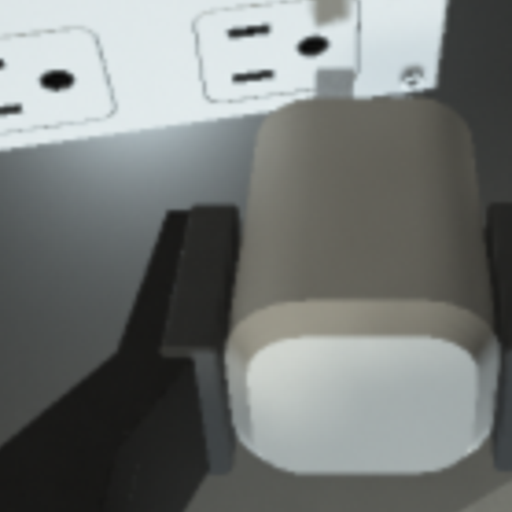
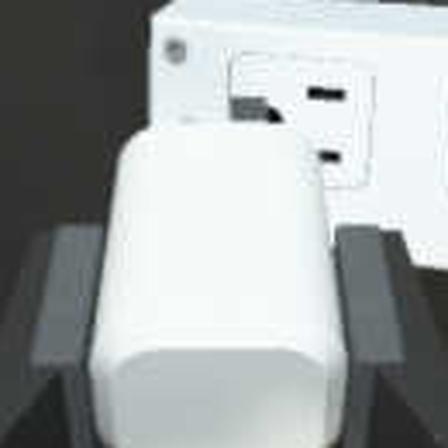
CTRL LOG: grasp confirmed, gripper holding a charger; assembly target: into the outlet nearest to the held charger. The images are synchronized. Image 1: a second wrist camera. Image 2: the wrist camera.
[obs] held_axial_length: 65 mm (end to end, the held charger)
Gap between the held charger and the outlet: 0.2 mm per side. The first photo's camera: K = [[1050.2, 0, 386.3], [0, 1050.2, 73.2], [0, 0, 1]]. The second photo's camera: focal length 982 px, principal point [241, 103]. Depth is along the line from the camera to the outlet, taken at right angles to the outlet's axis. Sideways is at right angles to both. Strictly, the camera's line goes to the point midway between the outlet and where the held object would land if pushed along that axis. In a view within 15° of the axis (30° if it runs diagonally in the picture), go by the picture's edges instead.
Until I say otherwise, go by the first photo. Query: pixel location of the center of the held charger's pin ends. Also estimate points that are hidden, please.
[365, 101]

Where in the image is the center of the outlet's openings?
[280, 50]

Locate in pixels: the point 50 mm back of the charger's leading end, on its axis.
[363, 318]

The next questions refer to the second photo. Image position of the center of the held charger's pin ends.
[220, 127]

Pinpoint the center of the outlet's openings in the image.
[298, 123]

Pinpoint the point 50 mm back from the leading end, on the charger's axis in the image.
[219, 330]

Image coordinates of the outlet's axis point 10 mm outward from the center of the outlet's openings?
[291, 138]

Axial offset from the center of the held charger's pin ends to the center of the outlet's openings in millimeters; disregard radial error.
12.4 mm

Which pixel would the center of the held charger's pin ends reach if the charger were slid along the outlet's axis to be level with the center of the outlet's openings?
[233, 109]

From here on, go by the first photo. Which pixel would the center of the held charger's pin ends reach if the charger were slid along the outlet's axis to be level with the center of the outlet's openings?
[351, 47]

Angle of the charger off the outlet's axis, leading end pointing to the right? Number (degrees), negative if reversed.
9

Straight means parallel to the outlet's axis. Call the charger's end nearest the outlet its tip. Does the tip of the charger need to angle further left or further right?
Further left

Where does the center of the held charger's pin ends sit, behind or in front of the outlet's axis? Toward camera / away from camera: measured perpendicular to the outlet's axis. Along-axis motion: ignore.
Behind

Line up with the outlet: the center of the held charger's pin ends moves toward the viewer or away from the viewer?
Toward

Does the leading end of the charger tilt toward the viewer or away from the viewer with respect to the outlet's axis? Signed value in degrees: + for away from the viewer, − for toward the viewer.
20

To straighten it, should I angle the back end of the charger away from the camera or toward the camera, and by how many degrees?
Away from the camera, 20 degrees

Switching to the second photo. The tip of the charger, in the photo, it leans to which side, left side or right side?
left

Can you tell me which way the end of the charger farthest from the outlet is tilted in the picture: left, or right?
Right
